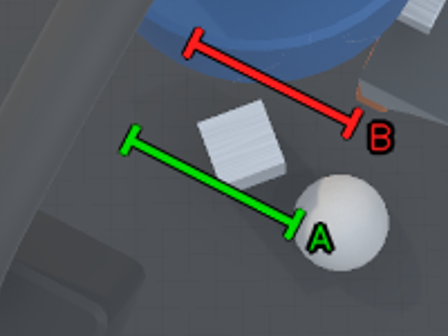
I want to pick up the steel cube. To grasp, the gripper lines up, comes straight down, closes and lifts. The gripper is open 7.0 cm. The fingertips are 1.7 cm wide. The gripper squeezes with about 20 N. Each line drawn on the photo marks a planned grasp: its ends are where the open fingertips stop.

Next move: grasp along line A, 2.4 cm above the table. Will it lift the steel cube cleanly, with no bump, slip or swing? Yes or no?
No
